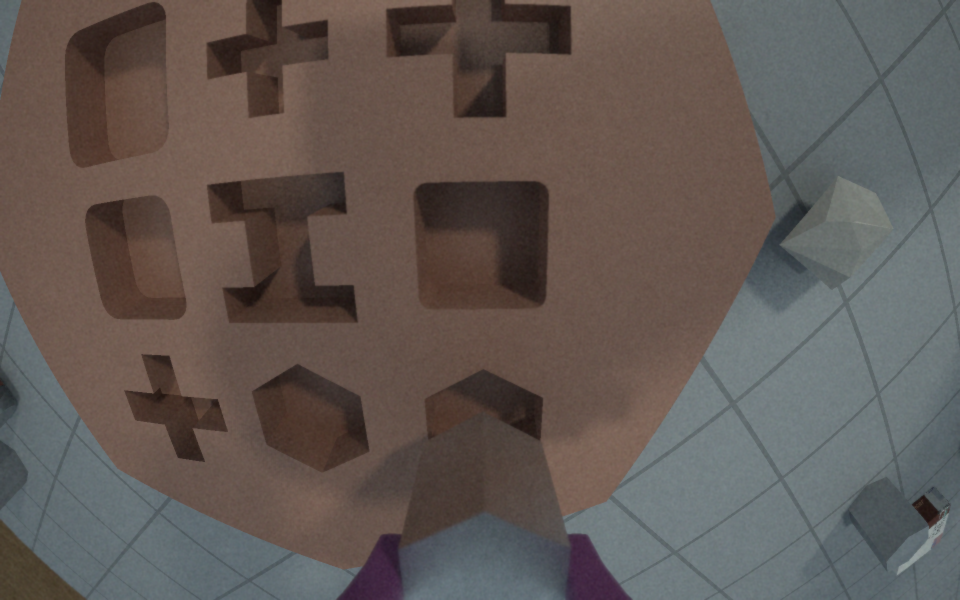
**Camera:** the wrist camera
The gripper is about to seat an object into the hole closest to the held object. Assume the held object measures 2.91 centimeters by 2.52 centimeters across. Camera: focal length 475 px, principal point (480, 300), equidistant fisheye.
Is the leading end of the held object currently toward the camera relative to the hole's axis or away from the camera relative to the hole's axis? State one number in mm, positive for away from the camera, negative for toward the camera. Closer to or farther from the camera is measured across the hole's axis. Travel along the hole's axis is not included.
-1.2

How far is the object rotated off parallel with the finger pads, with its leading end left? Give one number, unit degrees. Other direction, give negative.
1

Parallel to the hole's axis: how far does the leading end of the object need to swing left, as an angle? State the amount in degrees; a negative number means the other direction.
-1

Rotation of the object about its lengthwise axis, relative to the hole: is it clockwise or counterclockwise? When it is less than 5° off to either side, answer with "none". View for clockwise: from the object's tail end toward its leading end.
none

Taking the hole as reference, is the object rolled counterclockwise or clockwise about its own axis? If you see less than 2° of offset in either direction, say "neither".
neither

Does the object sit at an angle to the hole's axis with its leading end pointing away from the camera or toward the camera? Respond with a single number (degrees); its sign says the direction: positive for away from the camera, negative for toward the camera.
12

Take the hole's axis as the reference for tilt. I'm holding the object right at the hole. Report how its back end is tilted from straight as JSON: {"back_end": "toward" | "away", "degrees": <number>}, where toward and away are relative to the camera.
{"back_end": "toward", "degrees": 12}
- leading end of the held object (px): (482, 471)
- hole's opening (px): (484, 426)
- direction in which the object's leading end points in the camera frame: [0.00, -0.16, 0.99]
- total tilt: 12°
